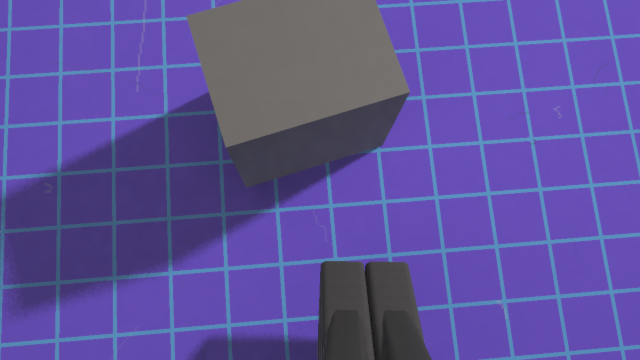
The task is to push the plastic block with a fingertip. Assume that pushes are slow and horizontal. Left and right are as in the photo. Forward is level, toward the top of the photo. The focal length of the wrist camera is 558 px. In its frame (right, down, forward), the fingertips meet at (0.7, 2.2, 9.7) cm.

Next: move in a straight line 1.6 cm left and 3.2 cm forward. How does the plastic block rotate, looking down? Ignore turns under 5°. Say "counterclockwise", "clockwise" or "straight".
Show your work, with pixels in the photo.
The push goes from (360, 304) to (269, 127).
In the photo, it goes mostly up.
The center of mass is at (298, 89). Projected to the push's height, it's at (298, 102).
The push's line passes left of the center of mass.
Pushing up, left of the center of mass, turns it clockwise.
Answer: clockwise

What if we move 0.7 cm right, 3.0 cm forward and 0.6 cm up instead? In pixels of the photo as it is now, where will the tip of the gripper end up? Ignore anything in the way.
(399, 129)
